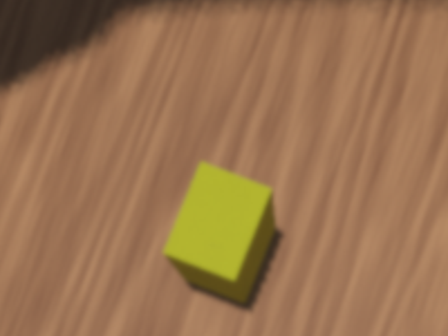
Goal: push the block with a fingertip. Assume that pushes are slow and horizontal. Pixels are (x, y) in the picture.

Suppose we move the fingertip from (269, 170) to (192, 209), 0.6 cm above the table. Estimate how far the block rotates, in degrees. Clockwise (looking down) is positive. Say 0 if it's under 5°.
-51
